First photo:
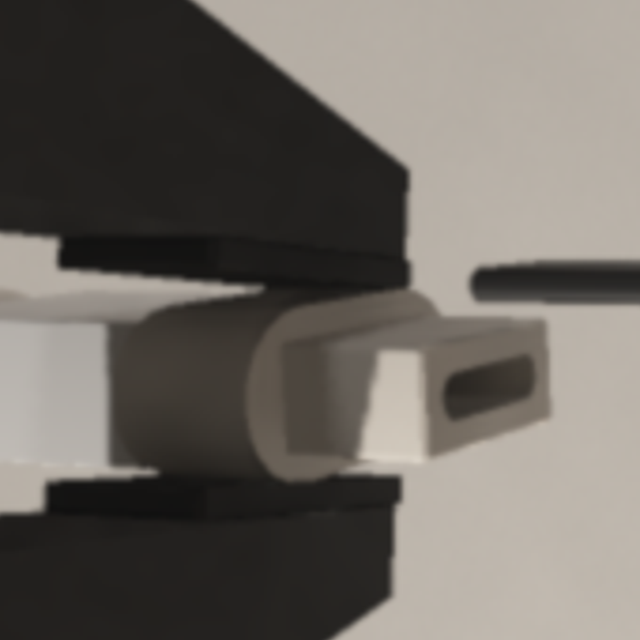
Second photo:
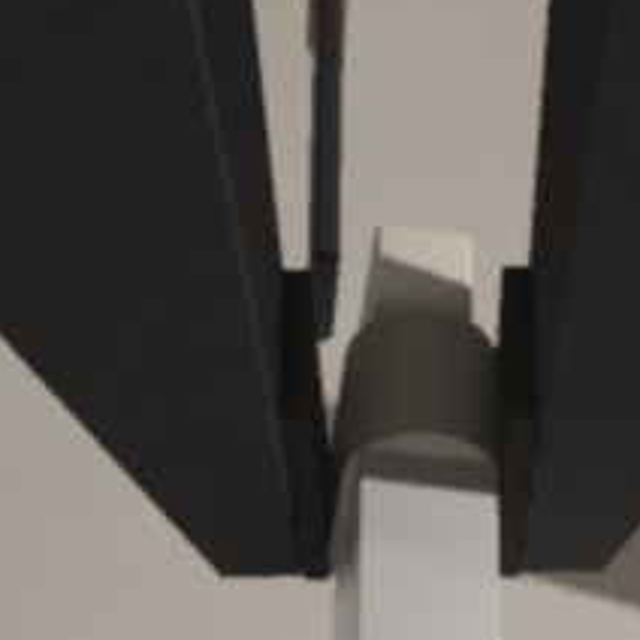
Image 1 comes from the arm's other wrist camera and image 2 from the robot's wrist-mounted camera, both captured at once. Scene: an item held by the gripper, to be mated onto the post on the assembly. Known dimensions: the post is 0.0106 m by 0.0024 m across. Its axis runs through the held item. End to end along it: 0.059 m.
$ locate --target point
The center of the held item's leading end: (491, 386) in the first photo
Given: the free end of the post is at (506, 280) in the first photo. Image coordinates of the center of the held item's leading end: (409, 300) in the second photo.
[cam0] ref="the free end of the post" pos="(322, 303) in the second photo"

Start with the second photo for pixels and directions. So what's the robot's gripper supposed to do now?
Twist the item 2.0 deg anticlockwise, as seen from its rear end. Shift the item 7 mm to the left and 1 mm further from the camera. Then push it straight on.
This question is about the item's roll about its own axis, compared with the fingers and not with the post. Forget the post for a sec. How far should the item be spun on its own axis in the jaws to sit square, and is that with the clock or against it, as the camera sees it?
9.5 degrees against the clock
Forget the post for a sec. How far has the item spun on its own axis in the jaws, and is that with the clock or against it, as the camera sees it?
9.5 degrees with the clock
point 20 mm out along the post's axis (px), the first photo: (266, 276)
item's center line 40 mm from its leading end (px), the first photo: (32, 369)
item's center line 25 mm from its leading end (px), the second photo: (409, 562)
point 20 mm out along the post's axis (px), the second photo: (318, 509)
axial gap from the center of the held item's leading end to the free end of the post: 0 mm
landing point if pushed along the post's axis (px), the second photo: (409, 297)
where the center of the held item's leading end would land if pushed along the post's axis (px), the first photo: (495, 386)
